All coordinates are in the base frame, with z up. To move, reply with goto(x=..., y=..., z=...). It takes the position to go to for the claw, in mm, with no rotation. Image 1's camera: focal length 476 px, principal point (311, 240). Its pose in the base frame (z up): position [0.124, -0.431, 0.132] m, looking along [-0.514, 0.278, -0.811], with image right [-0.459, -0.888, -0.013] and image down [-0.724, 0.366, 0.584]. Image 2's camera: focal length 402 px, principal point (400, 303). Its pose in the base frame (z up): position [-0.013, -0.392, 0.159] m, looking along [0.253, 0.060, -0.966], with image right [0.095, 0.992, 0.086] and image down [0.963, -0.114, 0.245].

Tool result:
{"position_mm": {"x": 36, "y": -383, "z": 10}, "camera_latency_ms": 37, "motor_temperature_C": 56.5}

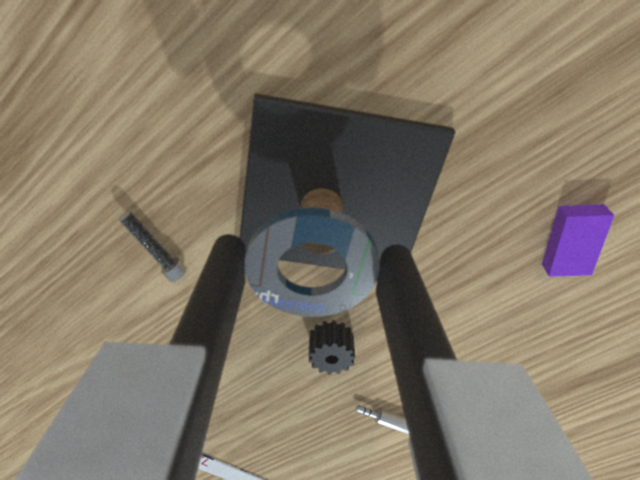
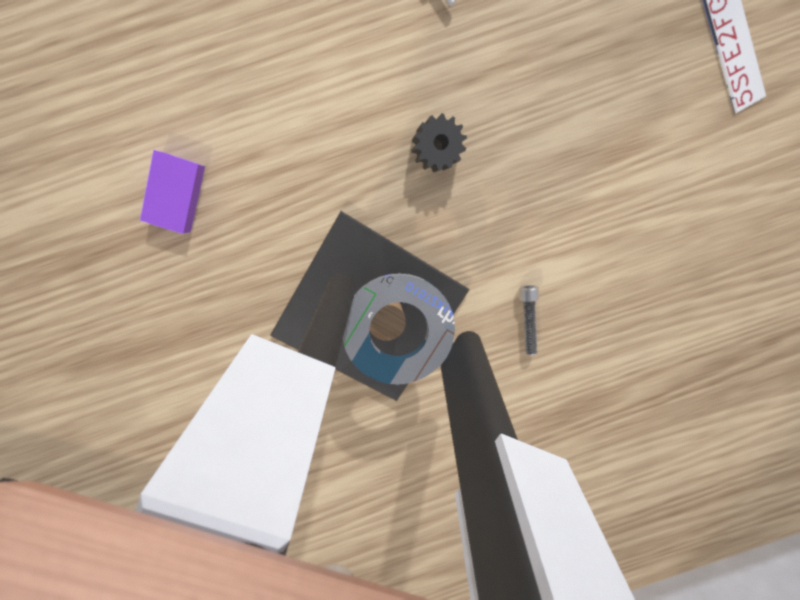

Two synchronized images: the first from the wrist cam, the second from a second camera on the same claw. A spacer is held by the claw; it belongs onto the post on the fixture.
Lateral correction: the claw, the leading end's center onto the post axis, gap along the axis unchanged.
goto(x=37, y=-387, z=10)
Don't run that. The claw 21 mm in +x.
goto(x=57, y=-383, z=10)
